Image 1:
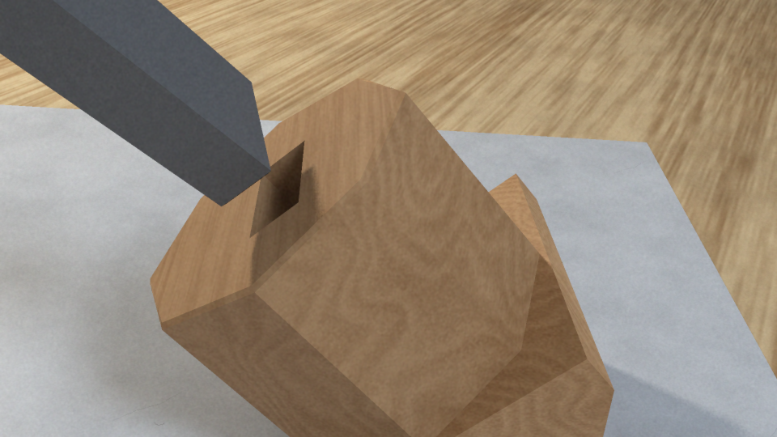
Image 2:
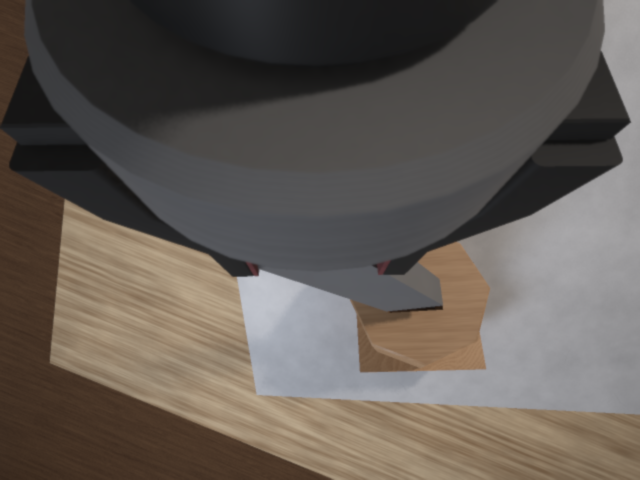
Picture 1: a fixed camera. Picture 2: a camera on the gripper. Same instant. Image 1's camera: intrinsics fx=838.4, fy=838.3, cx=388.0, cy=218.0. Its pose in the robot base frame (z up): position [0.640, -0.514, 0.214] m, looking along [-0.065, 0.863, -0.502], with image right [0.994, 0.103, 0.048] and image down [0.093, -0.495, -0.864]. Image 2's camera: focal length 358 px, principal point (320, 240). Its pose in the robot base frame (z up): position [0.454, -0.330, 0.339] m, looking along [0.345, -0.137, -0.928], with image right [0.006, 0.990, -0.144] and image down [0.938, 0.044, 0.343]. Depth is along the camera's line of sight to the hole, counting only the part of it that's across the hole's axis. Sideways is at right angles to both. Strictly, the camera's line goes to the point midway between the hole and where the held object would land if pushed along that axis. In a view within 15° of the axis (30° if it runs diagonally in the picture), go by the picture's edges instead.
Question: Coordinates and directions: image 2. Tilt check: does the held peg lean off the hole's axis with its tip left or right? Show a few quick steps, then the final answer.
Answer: Tip at (412, 295)
50 mm back along its center line: (386, 282)
If it were straight, that would be at (415, 277)
The difference has a component of 29.2 px left
At about 1.74 px/mm, that's 29.2 / 1.74 = 16.8 mm
Its tail end leans asin(16.8 / 50) = 20° that way, so its tip points right
Answer: right

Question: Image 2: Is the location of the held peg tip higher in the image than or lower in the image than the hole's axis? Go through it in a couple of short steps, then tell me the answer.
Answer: Tip at (412, 295), hole at (413, 299)
Gap along the axis ≈ 18.0 mm
Pushed straight in, it lands at (412, 300)
Its miss has a component of 1.6 px down in the image
Scale that way ≈ 1.33 px/mm
Offset = 1.6 / 1.33 = 1.2 mm
Answer: lower

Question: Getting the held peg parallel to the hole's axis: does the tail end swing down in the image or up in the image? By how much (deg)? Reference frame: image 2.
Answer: up, 1°

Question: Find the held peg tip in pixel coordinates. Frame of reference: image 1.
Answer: (239, 143)

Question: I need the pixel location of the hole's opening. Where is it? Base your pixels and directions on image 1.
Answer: (278, 186)

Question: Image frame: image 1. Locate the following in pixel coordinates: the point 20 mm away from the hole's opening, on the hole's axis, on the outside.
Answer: (232, 139)

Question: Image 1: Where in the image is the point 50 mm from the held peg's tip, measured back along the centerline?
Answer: (104, 37)

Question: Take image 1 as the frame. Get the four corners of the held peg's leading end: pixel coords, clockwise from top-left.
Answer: (213, 118), (251, 89), (269, 172), (227, 203)

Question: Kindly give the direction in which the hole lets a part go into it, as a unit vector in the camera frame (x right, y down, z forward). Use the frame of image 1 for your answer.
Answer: [0.62, 0.67, 0.42]

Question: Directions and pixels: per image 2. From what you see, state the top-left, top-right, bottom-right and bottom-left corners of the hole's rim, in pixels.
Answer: (385, 289), (439, 285), (443, 309), (387, 313)

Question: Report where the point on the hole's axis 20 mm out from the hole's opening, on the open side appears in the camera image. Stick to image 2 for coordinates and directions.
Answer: (414, 293)

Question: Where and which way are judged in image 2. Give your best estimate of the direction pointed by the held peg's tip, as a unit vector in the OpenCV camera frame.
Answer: [0.52, 0.28, 0.80]

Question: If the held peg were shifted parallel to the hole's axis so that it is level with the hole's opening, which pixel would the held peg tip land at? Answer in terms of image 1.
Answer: (281, 186)
